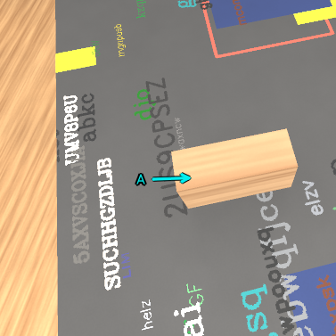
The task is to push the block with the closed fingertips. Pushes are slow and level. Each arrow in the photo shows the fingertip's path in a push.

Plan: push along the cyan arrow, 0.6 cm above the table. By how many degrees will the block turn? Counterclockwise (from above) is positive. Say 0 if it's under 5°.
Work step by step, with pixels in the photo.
The push goes from (153, 179) to (188, 177).
In the photo, it goes mostly right.
The center of mass is at (235, 170). Projected to the push's height, it's at (236, 176).
The push's line passes through the center of mass.
Pushing right, through the center of mass, slides it with almost no turn.
Answer: 0
